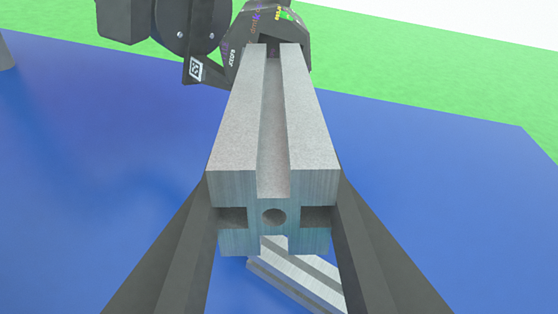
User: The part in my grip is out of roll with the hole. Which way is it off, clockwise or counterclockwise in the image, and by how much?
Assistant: Counterclockwise, by 16°.
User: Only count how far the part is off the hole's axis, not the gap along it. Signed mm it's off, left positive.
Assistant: 2.0 mm
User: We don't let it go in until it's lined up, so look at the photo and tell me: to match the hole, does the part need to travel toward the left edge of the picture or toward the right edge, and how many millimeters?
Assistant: Toward the right edge, 2.0 mm
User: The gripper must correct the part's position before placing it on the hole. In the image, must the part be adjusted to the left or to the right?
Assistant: To the right
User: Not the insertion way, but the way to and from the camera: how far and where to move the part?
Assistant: 3.1 mm farther from the camera
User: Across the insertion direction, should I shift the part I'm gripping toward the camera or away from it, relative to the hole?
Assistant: I should shift it away from the camera.
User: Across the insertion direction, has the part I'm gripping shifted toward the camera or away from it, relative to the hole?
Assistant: It has shifted toward the camera.
